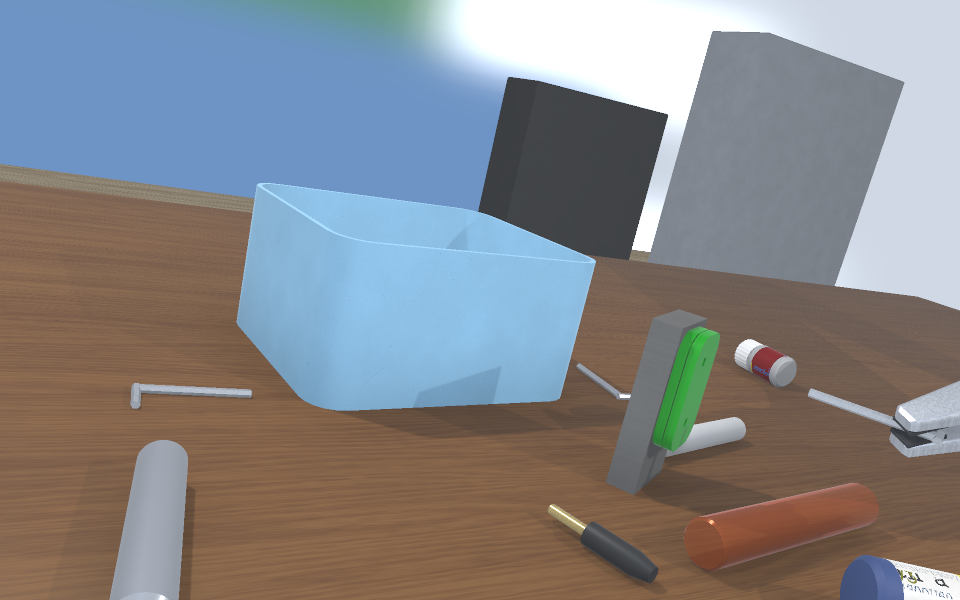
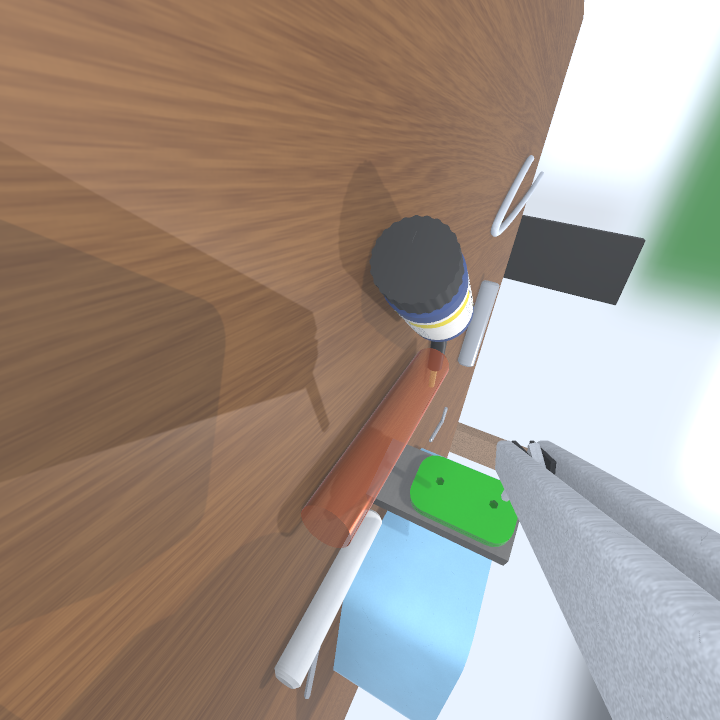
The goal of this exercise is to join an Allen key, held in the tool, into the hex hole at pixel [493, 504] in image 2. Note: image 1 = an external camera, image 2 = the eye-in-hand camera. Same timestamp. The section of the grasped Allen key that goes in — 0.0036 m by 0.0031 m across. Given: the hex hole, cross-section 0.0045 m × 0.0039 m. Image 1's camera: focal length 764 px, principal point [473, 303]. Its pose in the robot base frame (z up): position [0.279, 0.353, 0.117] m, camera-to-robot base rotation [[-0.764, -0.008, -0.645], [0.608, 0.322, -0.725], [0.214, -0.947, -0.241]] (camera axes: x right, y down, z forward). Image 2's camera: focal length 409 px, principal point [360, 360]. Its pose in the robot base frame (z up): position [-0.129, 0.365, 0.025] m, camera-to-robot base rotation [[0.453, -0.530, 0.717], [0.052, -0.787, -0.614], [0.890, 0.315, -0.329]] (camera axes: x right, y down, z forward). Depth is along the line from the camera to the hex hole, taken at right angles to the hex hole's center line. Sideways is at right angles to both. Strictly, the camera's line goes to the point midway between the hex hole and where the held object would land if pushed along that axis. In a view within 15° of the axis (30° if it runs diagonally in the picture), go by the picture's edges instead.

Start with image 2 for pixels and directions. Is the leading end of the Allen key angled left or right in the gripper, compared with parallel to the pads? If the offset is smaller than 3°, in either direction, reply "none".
right

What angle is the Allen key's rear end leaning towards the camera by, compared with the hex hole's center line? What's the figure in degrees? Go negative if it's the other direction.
0

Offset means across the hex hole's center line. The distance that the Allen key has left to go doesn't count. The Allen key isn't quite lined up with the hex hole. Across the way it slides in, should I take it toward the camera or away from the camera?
away
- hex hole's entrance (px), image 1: [703, 362]
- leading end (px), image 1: [809, 392]
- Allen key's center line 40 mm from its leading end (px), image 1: [921, 432]
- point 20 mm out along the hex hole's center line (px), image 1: [752, 379]
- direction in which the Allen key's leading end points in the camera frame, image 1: [-0.82, -0.31, 0.49]
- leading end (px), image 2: [505, 497]
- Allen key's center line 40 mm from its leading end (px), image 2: [530, 457]
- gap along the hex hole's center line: 39.9 mm
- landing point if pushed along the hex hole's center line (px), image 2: [488, 523]
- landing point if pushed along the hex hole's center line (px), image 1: [710, 357]

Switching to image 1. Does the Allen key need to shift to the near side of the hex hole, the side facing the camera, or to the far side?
near

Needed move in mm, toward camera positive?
9.2 mm
